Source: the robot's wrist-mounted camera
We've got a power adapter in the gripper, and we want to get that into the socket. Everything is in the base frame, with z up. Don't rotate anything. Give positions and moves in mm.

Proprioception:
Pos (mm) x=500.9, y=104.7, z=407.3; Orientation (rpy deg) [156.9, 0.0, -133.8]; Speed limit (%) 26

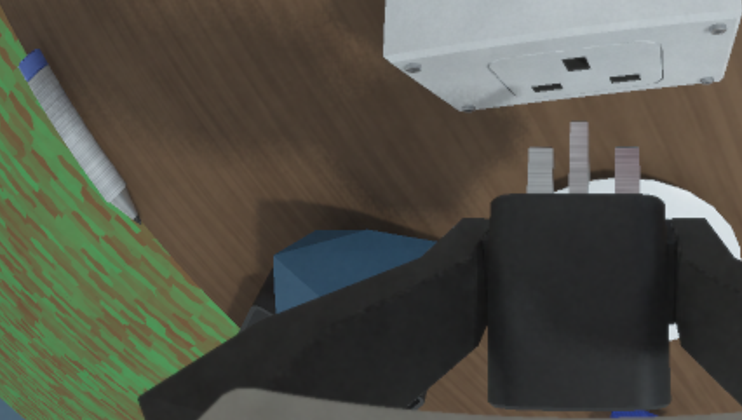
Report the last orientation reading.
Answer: [156.9, 0.0, -133.8]
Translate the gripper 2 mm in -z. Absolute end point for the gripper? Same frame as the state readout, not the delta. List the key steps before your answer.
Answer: Now at x=500.9, y=104.7, z=407.3
Move by x=0.0, y=0.0, z=-2.0
x: 500.9 + 0.0 = 500.9
y: 104.7 + 0.0 = 104.7
z: 407.3 - 2.0 = 405.3
Final answer: x=500.9, y=104.7, z=405.3
